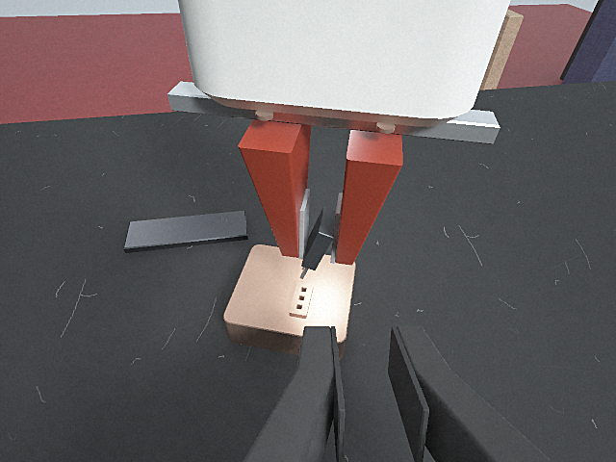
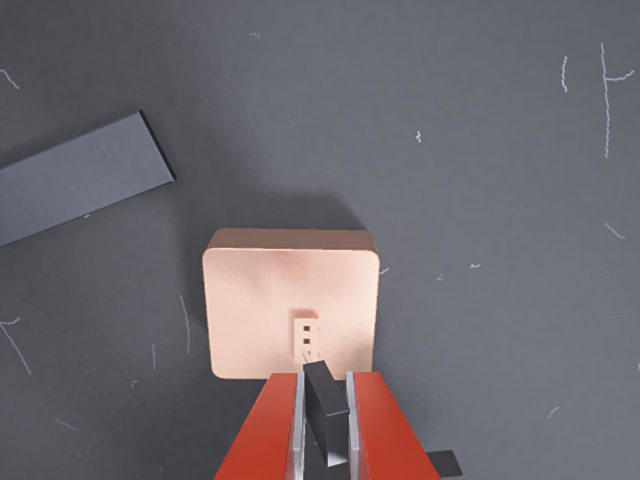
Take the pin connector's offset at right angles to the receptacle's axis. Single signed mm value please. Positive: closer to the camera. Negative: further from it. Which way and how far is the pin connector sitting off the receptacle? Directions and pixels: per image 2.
4
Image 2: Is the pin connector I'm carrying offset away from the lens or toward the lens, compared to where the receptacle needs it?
It's offset toward the lens.
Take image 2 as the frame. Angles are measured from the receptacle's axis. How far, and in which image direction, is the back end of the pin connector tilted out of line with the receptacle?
17° to the right
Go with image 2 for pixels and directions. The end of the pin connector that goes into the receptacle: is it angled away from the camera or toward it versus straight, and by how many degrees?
Away from the camera, 2°
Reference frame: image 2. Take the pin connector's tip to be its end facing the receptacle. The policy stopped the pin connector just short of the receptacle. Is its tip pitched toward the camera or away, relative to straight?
Its tip is pitched away from the camera.
